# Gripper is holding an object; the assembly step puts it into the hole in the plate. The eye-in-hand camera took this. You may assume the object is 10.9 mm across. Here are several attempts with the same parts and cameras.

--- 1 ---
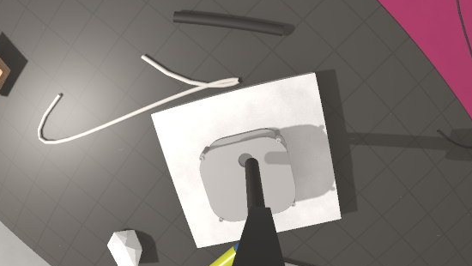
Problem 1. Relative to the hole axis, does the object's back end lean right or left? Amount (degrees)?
right, 5°

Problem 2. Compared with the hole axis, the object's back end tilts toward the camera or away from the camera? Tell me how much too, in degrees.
away, 4°

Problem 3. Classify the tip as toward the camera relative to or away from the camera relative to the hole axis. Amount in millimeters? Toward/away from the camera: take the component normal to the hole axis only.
toward, 2 mm

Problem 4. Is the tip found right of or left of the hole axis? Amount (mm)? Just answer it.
right, 5 mm

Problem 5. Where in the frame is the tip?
[251, 164]

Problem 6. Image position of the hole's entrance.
[245, 160]

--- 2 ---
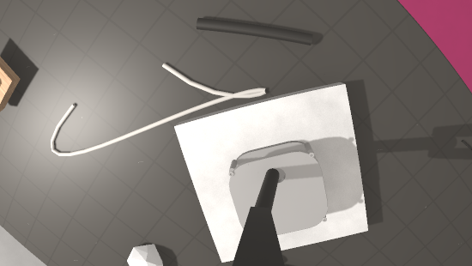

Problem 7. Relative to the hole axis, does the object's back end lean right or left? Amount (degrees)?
left, 6°

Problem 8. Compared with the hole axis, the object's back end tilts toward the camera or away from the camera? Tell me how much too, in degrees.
toward, 1°

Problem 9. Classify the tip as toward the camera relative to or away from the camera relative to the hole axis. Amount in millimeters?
toward, 1 mm

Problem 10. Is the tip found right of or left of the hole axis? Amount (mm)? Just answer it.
left, 4 mm

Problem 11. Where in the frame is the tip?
[272, 174]

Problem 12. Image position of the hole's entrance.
[277, 175]
